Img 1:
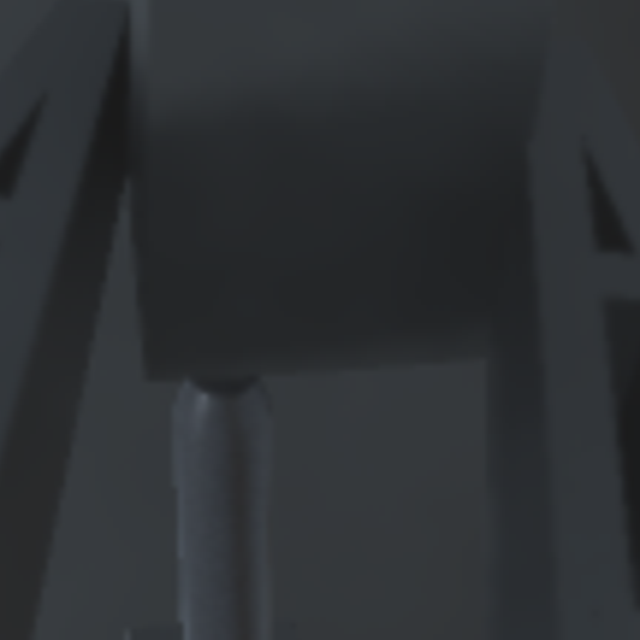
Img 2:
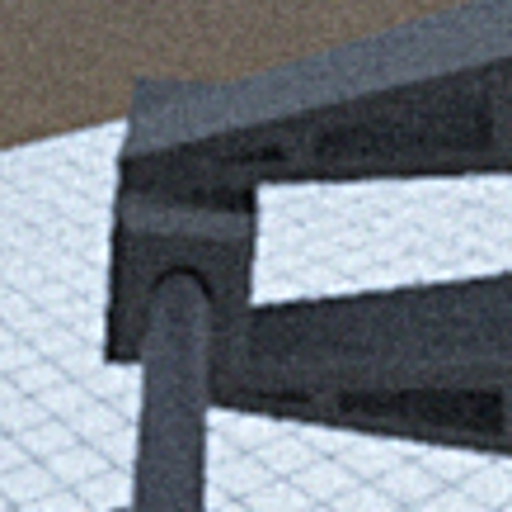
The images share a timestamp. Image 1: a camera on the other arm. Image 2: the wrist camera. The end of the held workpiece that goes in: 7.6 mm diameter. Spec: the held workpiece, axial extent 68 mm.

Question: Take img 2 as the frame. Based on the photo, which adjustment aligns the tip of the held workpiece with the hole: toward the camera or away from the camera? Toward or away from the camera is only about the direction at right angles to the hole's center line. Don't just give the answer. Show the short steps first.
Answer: Img 2: tip at [179, 293], hole at [180, 296]
Img 1: tip at [223, 373], hole at [290, 302]
Let g be the gap along the axis, d the offset away from img 2's camera, and s the offset to the right in img 2
s ≈ -0.2 mm
In img 2 it looks -0.4 mm out along the axis: 0.47 g + 0.88 d = -0.4
In img 1 it looks 6.0 mm out along the axis: 0.71 g - 0.12 d + 0.69 s = 6.0
Solving: g = 7.9 mm, d = -4.7 mm
=> Away
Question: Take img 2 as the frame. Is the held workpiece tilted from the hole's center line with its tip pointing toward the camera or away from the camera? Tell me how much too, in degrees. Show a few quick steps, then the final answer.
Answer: If it were straight, the held workpiece would be seen about 28° from end-on
It's seen about 30° from end-on
Its tail end leans 30 - 28 = 2° away from the camera, so its tip points toward the camera
=> Toward, 2°
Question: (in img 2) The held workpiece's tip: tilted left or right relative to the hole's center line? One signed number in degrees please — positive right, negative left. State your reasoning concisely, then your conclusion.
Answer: Tip at [179, 293]
30 mm back along its center line: [171, 438]
If it were straight, that would be at [168, 429]
The difference has a component of 3.5 px right
At about 9.63 px/mm, that's 3.5 / 9.63 = 0.4 mm
Its tail end leans asin(0.4 / 30) = 1° that way, so its tip points left
=> -1
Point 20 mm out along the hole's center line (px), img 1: [276, 470]
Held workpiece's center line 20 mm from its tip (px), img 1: [224, 530]
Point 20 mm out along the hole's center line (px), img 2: [174, 377]
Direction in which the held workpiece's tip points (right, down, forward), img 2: [0.07, -0.38, 0.92]
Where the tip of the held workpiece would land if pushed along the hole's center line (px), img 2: [181, 264]
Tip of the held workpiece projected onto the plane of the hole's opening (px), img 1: [226, 303]
